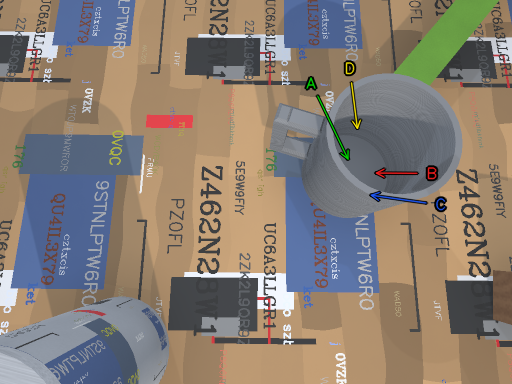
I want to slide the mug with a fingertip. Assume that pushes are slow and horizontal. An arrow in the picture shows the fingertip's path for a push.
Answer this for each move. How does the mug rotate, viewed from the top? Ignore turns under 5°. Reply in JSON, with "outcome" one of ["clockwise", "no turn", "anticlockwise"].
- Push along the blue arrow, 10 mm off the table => {"outcome": "clockwise"}
